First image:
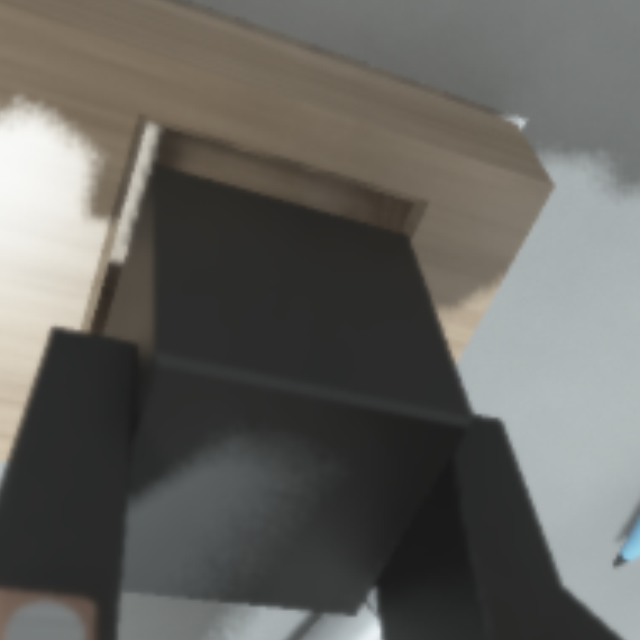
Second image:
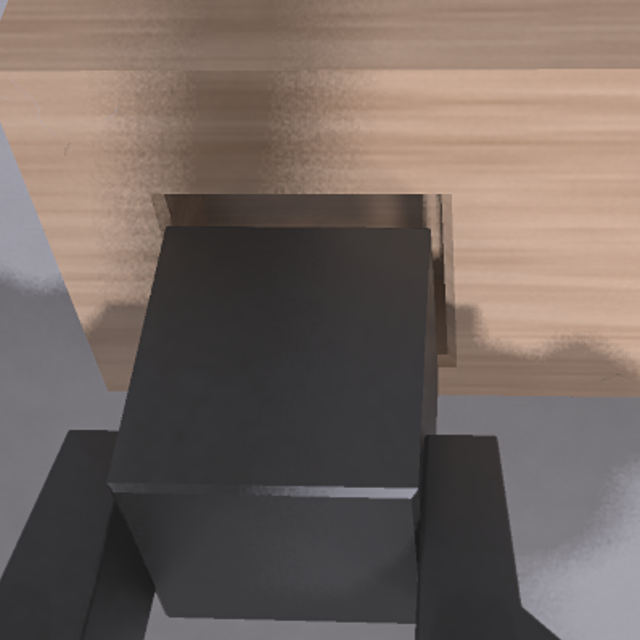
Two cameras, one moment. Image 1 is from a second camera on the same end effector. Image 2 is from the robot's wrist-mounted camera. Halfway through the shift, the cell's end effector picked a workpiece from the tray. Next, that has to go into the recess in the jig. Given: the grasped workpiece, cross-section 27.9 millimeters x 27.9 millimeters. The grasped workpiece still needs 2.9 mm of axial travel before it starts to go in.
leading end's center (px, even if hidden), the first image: [246, 303]
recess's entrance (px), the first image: [246, 283]
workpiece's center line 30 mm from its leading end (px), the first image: [269, 497]
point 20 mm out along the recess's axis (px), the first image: [260, 397]
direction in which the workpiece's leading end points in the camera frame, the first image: [-0.19, -0.65, 0.73]
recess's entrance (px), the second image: [314, 287]
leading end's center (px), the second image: [311, 303]
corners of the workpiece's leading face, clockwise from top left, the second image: [173, 225], [425, 227], [433, 371], [213, 368]
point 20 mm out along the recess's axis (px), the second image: [296, 438]
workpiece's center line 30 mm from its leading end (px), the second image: [281, 549]
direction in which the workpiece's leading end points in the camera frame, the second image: [0.05, -0.75, 0.67]
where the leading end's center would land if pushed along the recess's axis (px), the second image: [314, 282]
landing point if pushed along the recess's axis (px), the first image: [244, 289]

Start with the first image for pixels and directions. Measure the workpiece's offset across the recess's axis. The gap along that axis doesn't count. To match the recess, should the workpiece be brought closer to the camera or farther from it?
Closer

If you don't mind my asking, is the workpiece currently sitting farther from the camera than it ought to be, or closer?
farther
